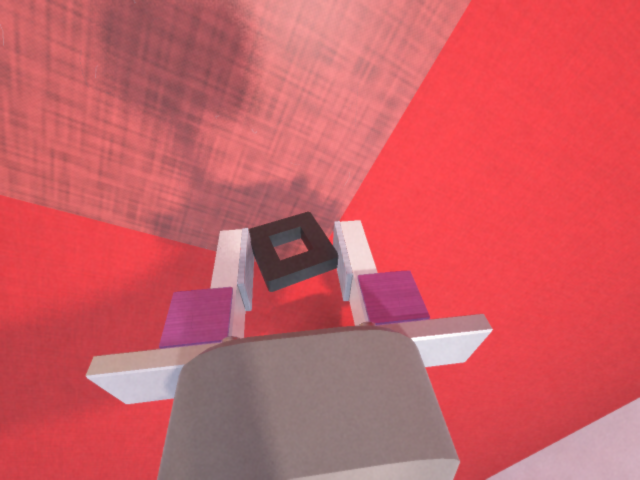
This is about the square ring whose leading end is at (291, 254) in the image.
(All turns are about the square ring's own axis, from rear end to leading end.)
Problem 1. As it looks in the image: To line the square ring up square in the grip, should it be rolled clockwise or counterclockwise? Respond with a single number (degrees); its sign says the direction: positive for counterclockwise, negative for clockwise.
-18

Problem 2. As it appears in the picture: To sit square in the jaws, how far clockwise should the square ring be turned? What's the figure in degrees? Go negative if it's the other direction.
18

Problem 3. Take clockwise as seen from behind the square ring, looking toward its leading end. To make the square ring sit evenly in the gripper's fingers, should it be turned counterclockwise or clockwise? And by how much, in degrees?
18° clockwise
